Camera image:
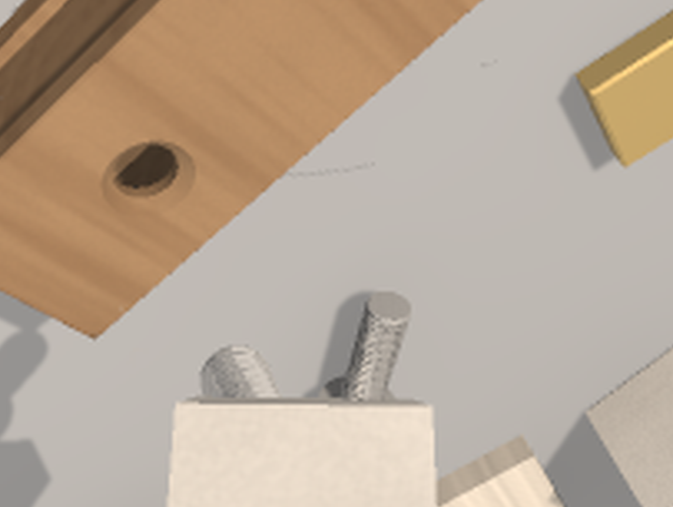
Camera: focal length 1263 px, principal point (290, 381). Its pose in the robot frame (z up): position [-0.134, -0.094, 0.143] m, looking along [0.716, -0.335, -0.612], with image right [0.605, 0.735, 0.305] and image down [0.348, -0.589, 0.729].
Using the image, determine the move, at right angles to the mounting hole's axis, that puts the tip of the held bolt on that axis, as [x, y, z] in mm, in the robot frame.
[-0.8, -1.0, 0.0]
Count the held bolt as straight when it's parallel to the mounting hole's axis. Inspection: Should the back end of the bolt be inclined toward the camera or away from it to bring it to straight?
The back end should be inclined 21° away from the camera.
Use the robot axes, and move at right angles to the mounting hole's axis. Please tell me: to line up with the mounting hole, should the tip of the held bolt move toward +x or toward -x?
-x
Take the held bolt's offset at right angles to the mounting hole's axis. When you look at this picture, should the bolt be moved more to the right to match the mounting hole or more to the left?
left
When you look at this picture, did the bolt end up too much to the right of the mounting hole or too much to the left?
right
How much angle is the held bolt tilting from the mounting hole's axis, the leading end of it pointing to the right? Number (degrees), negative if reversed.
1
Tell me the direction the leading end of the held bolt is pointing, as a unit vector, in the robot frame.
[0.32, -0.16, -0.93]
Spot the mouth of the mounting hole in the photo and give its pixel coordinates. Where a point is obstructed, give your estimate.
(149, 180)
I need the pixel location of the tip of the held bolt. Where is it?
(234, 376)
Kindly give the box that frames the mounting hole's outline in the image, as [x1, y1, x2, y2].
[116, 153, 181, 206]
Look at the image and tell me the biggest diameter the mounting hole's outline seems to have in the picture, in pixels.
67 px
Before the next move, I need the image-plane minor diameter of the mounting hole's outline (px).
51 px
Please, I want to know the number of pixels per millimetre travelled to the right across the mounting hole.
8.0
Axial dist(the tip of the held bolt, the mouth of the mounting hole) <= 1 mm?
no
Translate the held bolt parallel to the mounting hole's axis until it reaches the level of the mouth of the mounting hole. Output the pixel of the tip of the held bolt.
(159, 178)
